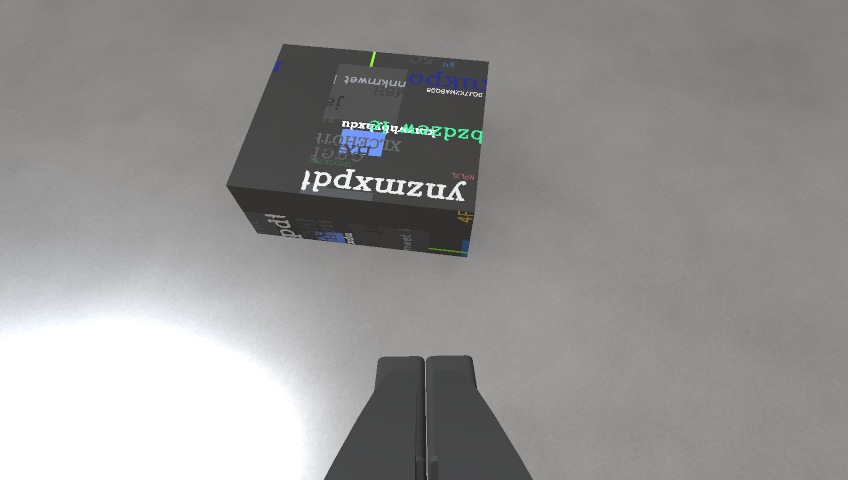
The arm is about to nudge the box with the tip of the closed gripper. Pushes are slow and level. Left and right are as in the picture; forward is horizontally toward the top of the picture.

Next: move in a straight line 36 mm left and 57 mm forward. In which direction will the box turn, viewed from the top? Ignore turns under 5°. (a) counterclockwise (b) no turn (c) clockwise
c
